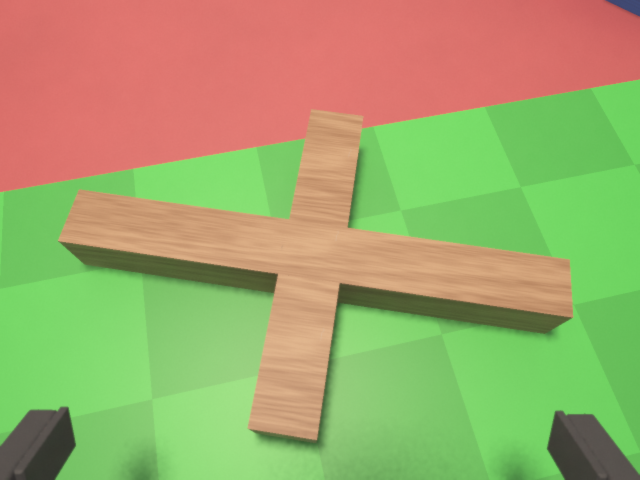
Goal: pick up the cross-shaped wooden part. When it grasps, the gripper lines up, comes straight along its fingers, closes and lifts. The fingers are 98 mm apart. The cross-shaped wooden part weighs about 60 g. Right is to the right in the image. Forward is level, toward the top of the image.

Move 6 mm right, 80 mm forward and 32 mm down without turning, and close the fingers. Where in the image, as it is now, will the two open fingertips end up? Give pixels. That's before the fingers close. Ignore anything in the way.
[184, 174] and [480, 178]

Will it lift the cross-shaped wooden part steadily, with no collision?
No

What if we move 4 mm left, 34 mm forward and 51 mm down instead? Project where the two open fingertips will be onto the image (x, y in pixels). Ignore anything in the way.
[150, 325] and [448, 328]

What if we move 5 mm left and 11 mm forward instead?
[60, 372] and [517, 376]

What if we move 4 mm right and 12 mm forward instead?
[105, 365] and [559, 369]

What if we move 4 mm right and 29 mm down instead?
[137, 433] and [516, 436]

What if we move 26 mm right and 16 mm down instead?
[214, 430] and [629, 433]

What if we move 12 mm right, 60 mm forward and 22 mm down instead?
[188, 215] and [519, 219]
